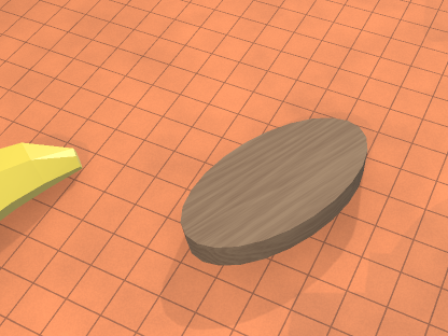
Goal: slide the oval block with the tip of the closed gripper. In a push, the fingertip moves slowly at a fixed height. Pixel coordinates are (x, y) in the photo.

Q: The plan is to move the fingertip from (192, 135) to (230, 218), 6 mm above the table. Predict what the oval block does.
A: It slides, and turns counterclockwise by about 40° (seen from above).
